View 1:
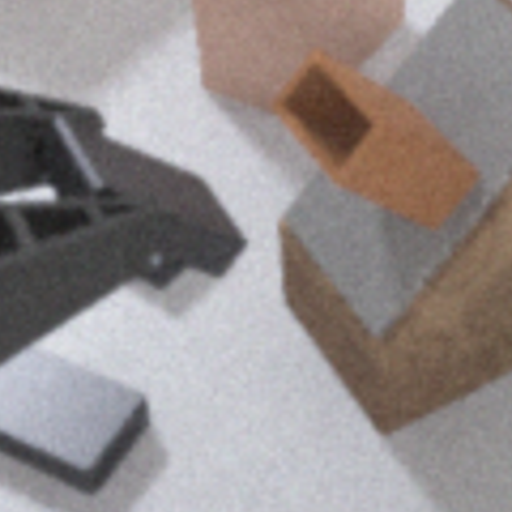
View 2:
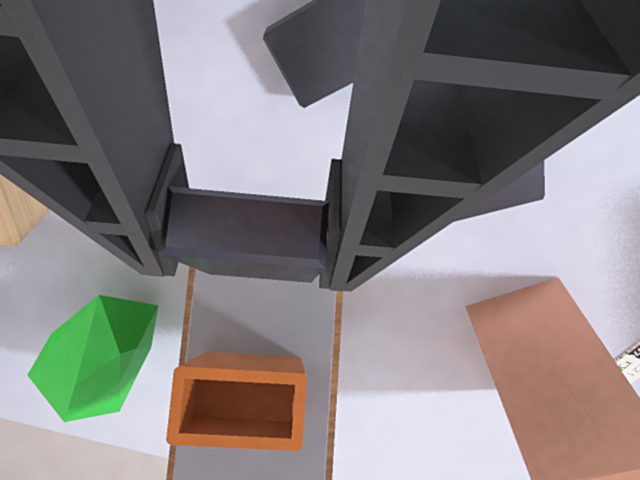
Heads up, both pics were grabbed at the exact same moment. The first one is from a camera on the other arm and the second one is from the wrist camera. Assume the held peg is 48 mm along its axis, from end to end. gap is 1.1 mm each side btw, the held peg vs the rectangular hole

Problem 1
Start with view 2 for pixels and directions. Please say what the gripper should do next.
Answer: Shift the held peg 5.9 mm to the left and 38.3 mm toward the bottom of the picture. Then guide it straight in.
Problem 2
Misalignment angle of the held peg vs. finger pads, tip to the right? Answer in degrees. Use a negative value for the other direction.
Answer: 0
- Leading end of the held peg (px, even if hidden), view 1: (215, 228)
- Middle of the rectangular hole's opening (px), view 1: (326, 113)
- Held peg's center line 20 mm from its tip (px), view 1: (155, 204)
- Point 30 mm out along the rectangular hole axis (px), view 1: (240, 68)
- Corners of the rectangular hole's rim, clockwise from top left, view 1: (314, 60), (374, 125), (339, 170), (281, 103)
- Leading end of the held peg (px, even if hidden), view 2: (263, 258)
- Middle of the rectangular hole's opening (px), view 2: (237, 408)
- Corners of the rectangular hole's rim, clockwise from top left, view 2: (184, 378), (295, 384), (291, 438), (178, 433)
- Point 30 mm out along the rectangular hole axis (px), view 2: (219, 444)
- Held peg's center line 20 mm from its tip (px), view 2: (257, 248)
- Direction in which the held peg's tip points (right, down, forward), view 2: [-0.07, 0.14, 0.99]
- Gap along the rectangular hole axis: 2.2 mm
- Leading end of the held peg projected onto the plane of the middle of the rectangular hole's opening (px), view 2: (263, 258)
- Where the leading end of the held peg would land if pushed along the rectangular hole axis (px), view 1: (221, 230)
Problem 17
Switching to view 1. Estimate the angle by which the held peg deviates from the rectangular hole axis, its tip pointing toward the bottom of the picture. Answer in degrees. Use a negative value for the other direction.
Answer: 0
